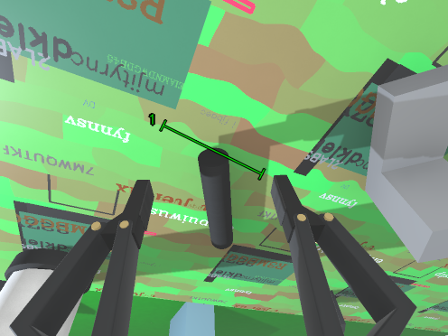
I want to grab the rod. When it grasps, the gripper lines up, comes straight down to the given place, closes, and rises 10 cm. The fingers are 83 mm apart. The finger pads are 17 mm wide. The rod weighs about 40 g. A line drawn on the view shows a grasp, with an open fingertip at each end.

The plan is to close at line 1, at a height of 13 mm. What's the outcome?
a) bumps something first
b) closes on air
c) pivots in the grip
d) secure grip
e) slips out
e
